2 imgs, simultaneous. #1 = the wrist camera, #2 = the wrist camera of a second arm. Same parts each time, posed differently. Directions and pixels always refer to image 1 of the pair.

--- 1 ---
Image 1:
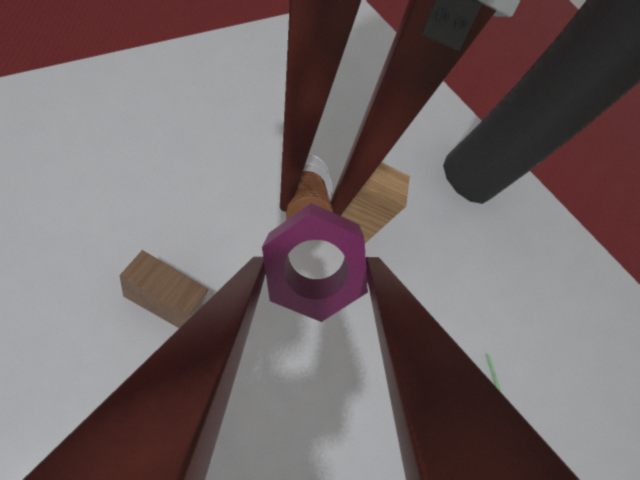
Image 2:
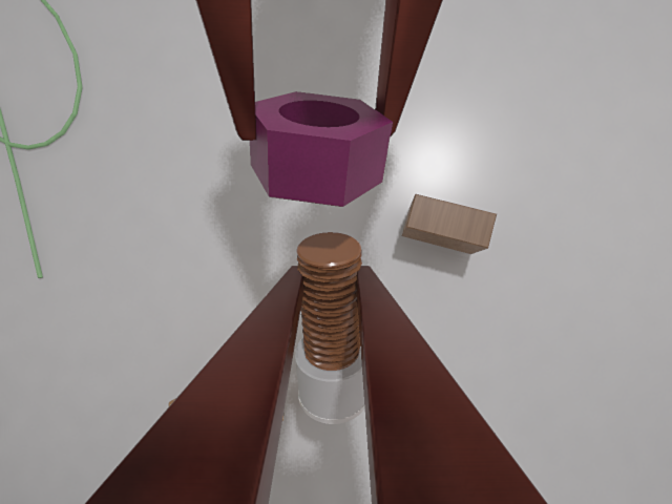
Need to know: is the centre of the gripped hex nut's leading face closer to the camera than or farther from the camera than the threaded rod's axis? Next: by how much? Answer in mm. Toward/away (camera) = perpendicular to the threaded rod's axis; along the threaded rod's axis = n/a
Farther, 6 mm
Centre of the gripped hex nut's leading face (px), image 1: [316, 253]
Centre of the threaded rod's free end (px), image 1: [309, 219]
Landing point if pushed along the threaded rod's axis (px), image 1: [313, 230]

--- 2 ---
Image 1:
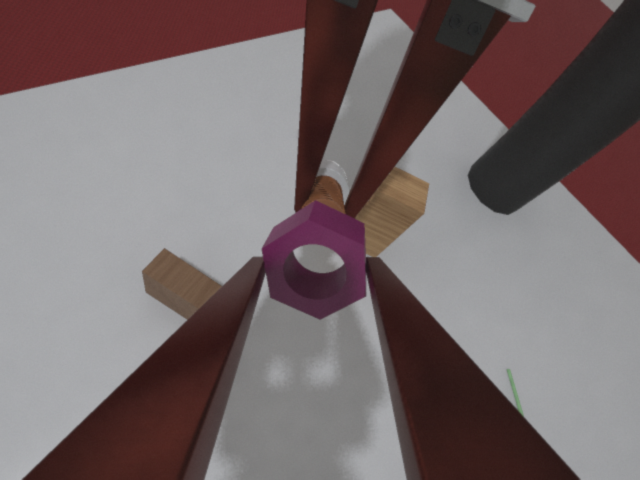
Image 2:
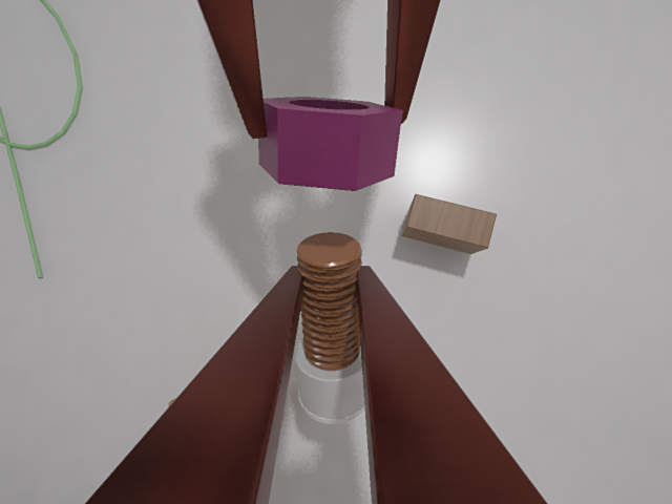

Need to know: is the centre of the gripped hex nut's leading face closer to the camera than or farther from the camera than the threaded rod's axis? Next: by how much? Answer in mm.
Farther, 2 mm
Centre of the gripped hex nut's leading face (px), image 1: [320, 248]
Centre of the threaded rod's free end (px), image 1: [322, 221]
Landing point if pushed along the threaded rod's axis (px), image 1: [321, 226]

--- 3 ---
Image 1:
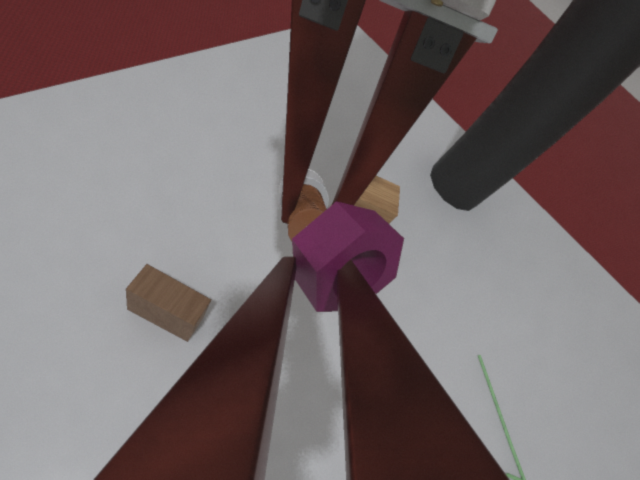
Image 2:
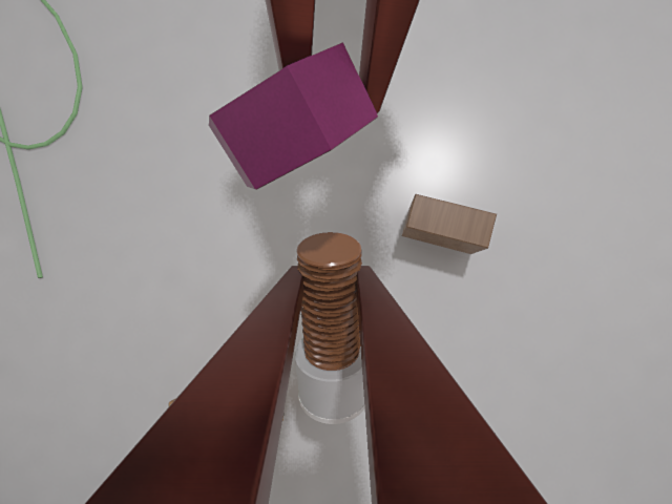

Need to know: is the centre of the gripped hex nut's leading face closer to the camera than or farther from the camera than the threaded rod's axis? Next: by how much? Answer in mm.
Closer, 6 mm
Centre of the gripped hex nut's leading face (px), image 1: [334, 244]
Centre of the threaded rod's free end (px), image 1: [310, 230]
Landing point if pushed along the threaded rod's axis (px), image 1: [324, 215]

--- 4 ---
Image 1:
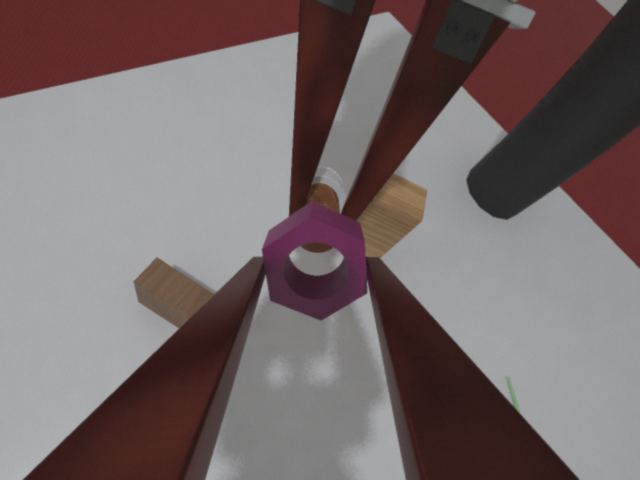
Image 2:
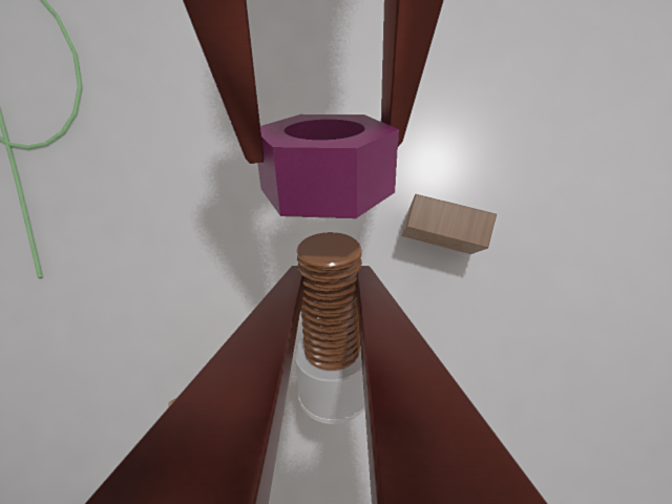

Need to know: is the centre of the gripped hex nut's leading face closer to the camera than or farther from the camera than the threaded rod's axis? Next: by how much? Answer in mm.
0 mm
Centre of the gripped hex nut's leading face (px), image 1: [316, 250]
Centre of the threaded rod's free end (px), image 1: [317, 232]
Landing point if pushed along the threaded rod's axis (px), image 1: [317, 232]
